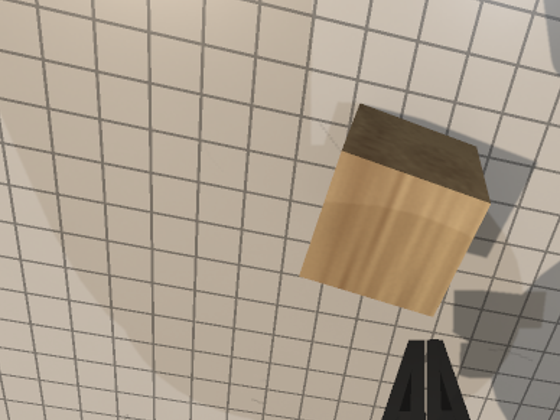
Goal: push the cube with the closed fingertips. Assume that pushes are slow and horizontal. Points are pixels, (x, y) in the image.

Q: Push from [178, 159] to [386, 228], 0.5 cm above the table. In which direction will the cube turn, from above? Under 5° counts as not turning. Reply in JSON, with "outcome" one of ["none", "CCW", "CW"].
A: {"outcome": "CCW"}
